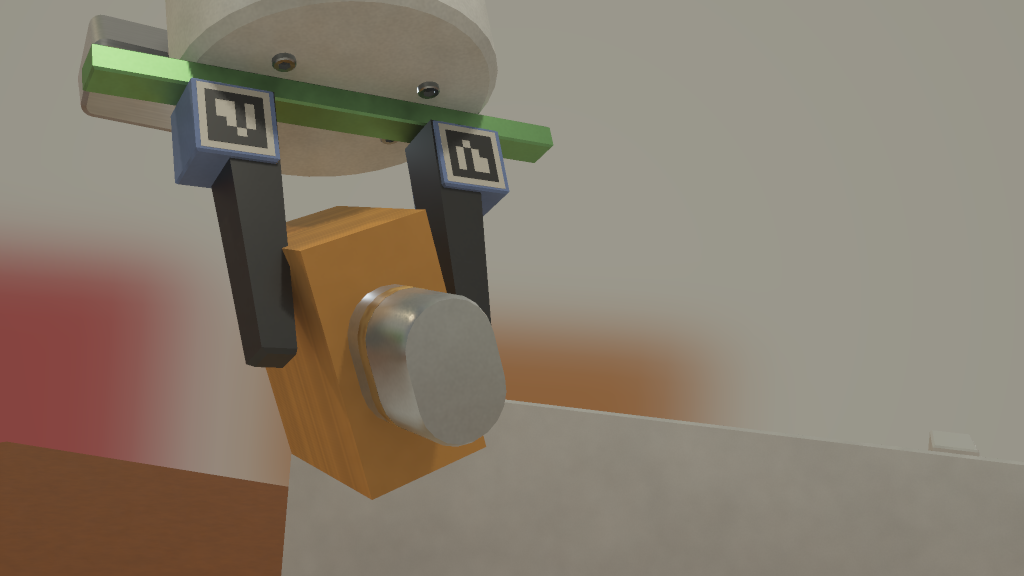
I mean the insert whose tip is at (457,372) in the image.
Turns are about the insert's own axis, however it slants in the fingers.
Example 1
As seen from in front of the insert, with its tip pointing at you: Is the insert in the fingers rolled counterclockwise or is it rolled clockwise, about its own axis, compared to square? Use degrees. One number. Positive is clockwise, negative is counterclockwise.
-23
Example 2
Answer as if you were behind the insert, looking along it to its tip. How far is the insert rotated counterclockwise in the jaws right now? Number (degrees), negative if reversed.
-23
